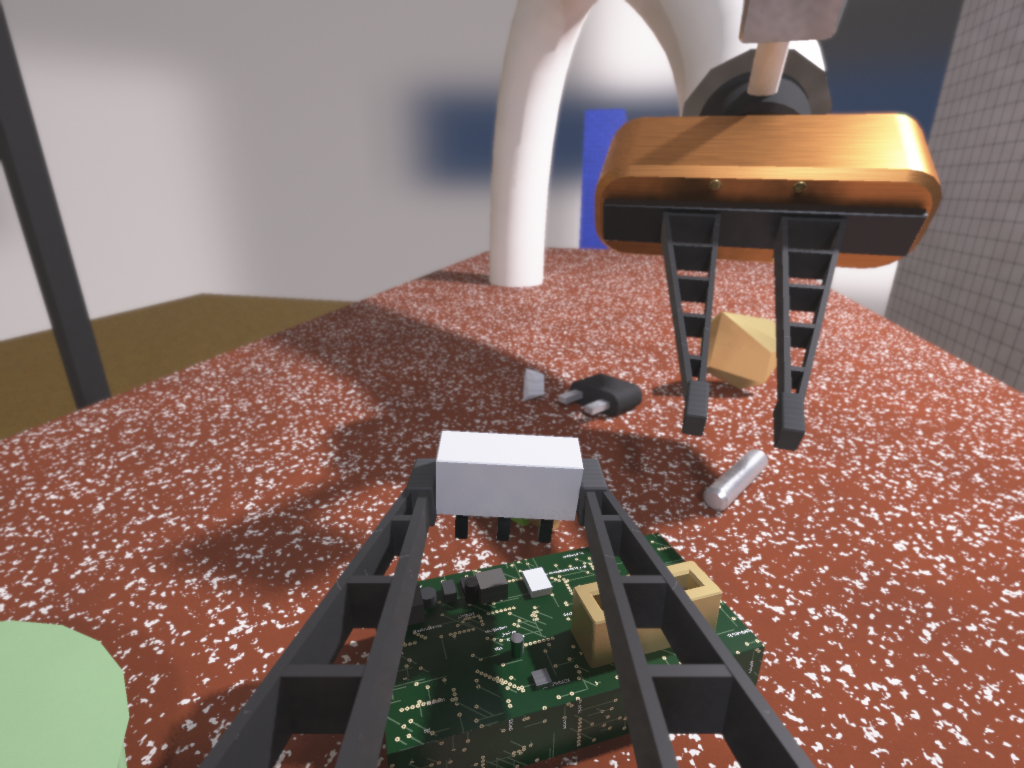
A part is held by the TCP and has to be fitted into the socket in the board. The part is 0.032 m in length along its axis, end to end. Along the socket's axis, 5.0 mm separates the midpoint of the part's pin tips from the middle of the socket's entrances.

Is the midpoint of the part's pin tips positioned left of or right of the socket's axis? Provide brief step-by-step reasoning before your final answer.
Lower end at [502, 536], socket at [647, 589]
Gap along the axis ≈ 5.0 mm
Pushed straight in, it lands at [502, 550]
Its miss has a component of 146.2 px left
Scale that way ≈ 3.61 px/mm
Offset = 146.2 / 3.61 = 40.5 mm
Answer: left
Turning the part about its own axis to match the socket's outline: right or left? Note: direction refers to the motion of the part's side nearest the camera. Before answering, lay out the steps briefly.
Across its lower end, its midline runs from [455, 533] to [550, 538]
Matched to the socket, that would run from [456, 544] to [547, 528]
So it's rolled about 17° left
Answer: right
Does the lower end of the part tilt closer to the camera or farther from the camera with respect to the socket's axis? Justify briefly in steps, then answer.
Lower end at [502, 536]
30 mm back along its center line: [509, 454]
If it were straight, that would be at [502, 443]
The difference has a component of 9.0 px closer to the camera
At about 1.81 px/mm, that's 9.0 / 1.81 = 5.0 mm
Its top leans asin(5.0 / 30) = 10° that way, so its lower end points farther from the camera
Answer: farther
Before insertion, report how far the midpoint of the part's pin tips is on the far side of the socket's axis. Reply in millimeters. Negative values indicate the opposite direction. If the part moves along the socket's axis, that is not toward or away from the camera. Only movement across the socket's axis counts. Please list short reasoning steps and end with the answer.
Lower end at [502, 536], socket at [647, 589]
Gap along the axis ≈ 5.0 mm
Pushed straight in, it lands at [502, 550]
Its miss has a component of 24.0 px farther from the camera
Scale that way ≈ 2.39 px/mm
Offset = 24.0 / 2.39 = 10.0 mm
Answer: +10.0
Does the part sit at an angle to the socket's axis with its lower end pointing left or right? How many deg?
left, 5 degrees
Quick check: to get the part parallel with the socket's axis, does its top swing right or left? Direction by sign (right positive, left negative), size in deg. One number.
-5
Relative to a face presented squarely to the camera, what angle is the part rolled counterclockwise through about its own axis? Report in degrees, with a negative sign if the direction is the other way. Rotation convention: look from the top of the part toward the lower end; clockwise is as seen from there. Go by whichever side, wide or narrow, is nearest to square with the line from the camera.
+3
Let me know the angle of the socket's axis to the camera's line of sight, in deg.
50 degrees
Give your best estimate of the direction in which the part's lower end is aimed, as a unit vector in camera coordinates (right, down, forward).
[-0.06, 0.86, 0.51]
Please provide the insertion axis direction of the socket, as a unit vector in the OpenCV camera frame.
[0.00, 0.94, 0.35]
